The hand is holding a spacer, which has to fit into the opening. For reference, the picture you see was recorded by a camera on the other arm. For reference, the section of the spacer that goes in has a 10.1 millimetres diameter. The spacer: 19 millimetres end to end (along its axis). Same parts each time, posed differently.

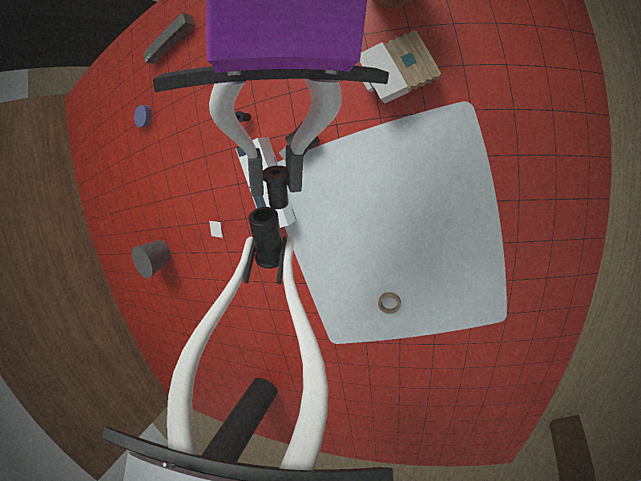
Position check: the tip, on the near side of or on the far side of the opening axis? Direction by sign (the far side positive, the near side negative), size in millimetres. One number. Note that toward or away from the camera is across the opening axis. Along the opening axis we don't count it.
4.2

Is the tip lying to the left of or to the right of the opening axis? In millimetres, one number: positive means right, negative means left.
9.0

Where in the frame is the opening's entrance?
(263, 215)

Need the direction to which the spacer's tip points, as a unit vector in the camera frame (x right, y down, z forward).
[0.00, 0.72, 0.70]

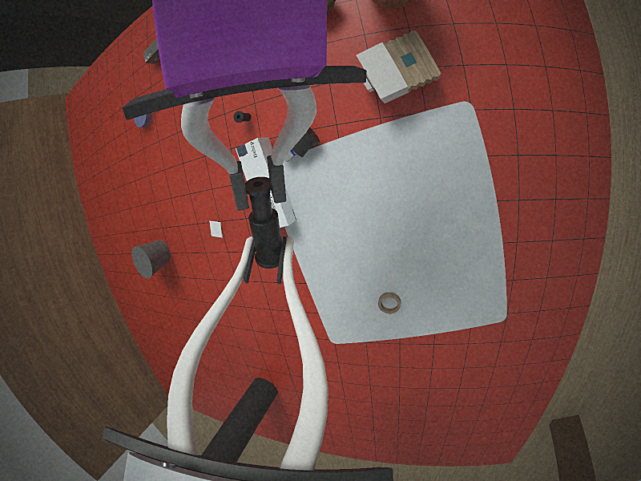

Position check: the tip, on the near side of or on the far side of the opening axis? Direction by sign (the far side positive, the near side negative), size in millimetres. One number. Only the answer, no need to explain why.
0.0

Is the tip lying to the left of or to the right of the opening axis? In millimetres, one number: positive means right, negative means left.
0.0

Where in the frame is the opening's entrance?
(263, 215)

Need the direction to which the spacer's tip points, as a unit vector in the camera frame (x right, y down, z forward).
[0.00, 0.72, 0.69]

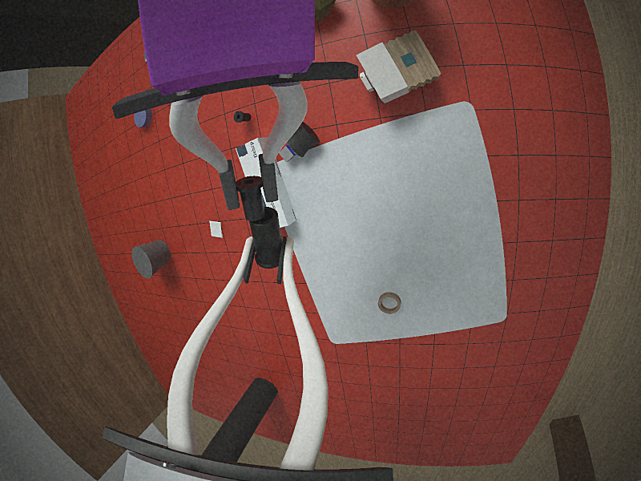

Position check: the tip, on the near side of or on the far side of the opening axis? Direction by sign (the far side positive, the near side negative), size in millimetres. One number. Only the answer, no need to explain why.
-1.9

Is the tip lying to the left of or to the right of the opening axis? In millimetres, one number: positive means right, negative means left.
-4.0

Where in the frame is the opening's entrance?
(263, 215)

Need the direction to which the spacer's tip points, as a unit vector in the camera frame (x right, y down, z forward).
[0.03, 0.79, 0.61]

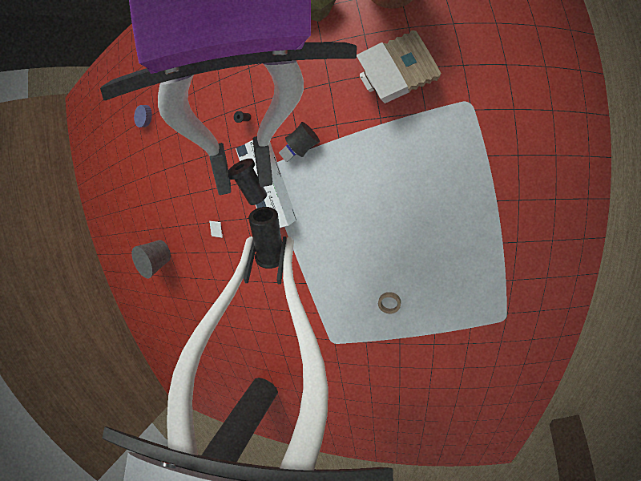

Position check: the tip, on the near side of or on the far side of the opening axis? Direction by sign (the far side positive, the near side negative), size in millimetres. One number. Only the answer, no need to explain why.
-1.3

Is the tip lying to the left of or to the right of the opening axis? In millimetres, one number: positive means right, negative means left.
-1.2

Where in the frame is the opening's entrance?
(263, 215)

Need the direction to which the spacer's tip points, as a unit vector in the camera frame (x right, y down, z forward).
[0.32, 0.68, 0.66]

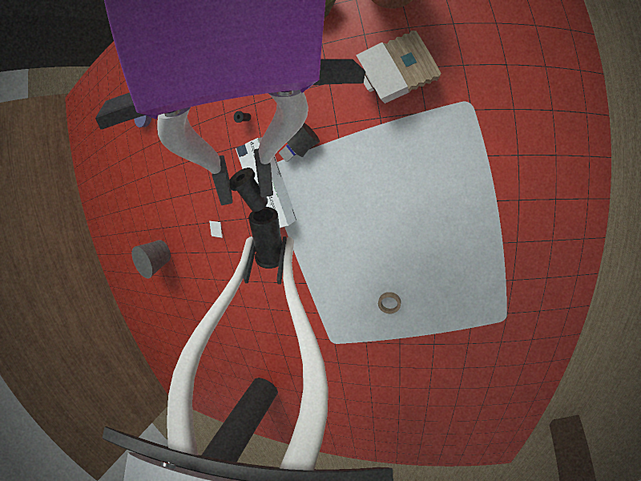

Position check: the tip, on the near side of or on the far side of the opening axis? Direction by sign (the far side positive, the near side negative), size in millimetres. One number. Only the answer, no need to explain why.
2.0

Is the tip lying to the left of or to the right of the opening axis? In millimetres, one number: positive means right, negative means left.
-1.0

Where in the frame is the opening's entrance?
(263, 215)

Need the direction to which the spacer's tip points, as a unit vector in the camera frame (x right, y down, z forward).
[0.34, 0.58, 0.74]

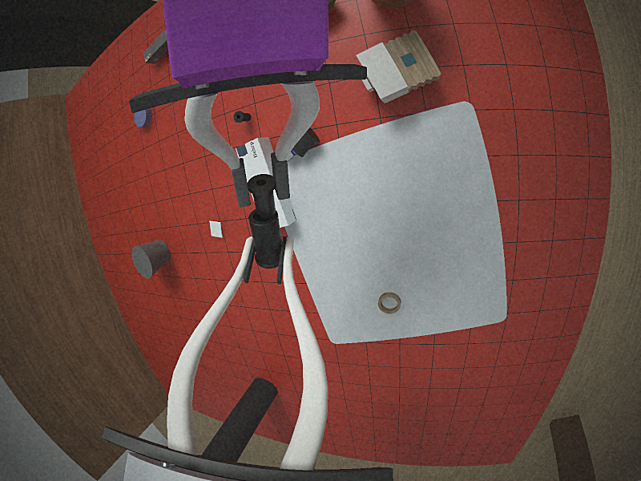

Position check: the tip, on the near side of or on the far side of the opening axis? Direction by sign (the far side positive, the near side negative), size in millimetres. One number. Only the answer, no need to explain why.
1.9

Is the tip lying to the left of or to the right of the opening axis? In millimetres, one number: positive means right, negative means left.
1.8

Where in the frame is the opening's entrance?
(263, 215)

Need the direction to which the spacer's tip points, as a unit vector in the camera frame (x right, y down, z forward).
[-0.02, 0.64, 0.77]
